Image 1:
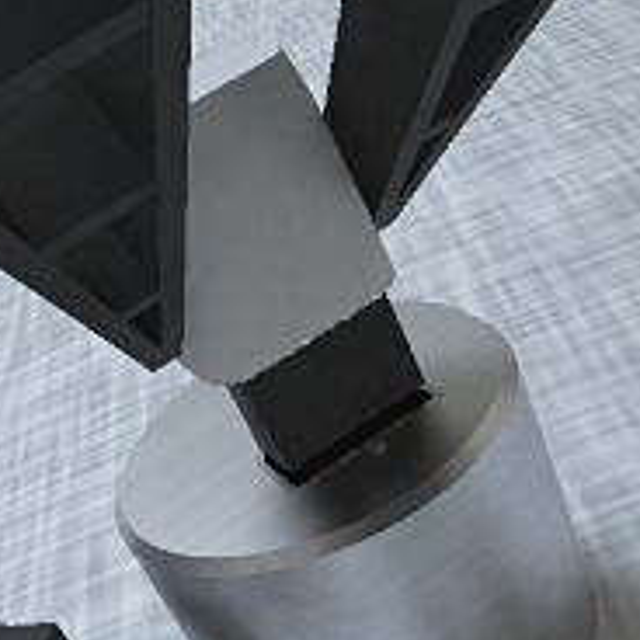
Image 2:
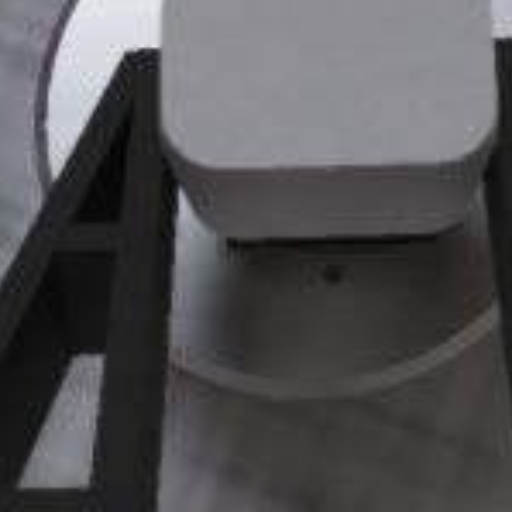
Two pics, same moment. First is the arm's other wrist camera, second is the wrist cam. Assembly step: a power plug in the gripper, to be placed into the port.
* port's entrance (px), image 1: (337, 421)
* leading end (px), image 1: (332, 410)
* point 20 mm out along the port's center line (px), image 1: (271, 286)
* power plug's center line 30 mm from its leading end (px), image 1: (224, 198)
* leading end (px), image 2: (329, 169)
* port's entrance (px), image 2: (329, 171)
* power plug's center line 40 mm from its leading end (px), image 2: (327, 66)
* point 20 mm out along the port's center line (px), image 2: (328, 137)
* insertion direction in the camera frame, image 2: [0.02, 0.21, 0.98]
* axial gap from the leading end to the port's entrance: 1.7 mm
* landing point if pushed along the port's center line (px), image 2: (329, 171)
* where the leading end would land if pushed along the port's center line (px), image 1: (337, 421)
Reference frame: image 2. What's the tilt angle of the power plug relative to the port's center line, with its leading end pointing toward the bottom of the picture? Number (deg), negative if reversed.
3
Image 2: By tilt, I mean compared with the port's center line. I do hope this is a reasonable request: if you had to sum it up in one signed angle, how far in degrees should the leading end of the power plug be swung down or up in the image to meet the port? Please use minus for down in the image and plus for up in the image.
+3°
